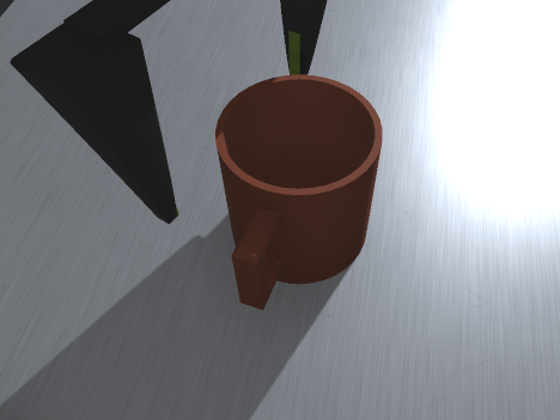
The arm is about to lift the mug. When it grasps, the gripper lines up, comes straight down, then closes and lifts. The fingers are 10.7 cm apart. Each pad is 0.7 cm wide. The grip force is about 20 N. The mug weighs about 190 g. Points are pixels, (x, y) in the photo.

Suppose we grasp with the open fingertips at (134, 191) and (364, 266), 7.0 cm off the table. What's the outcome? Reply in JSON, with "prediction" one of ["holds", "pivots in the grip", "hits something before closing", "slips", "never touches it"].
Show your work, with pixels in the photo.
Way in: clear.
Between the pads: nothing. They close 0.5 cm short of it.
Answer: {"prediction": "never touches it"}
